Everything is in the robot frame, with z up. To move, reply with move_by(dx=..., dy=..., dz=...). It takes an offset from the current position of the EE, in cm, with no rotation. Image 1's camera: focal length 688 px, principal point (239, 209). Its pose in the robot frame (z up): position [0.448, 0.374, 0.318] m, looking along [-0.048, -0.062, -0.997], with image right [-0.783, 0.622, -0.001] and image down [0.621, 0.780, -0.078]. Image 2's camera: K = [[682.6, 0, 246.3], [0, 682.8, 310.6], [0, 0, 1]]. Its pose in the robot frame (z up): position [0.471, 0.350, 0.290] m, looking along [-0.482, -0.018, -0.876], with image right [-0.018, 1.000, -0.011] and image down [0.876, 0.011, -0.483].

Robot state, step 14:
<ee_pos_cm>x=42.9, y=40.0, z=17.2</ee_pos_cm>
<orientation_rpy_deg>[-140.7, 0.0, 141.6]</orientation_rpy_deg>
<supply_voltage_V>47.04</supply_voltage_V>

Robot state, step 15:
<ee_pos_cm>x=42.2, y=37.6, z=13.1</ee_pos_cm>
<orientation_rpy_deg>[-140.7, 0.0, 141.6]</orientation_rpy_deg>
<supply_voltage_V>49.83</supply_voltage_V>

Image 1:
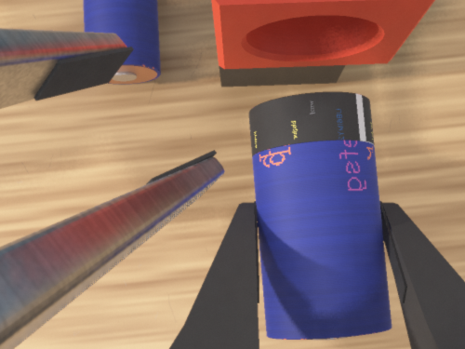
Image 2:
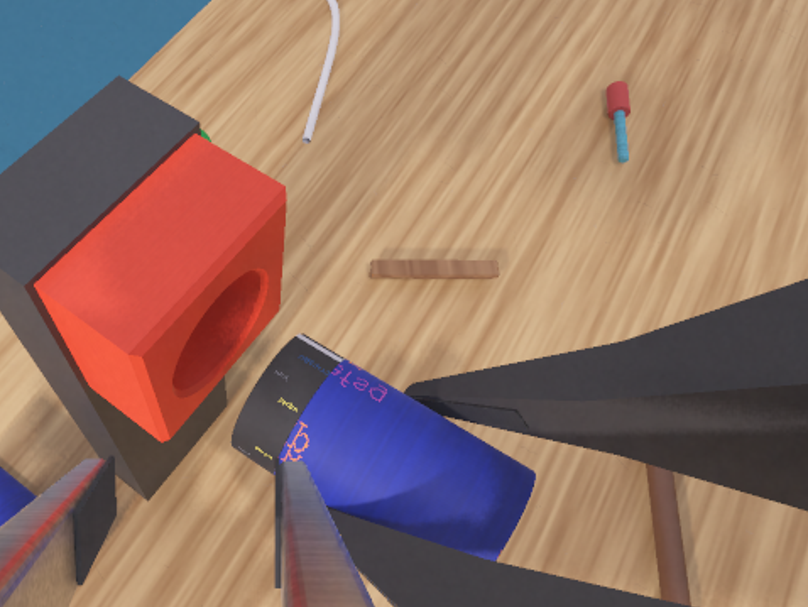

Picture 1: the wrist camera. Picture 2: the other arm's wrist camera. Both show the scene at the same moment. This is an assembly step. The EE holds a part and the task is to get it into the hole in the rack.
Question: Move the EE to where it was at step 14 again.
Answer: move_by(dx=0.7, dy=2.4, dz=4.1)

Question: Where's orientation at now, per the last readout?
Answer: [-140.7, 0.0, 141.6]
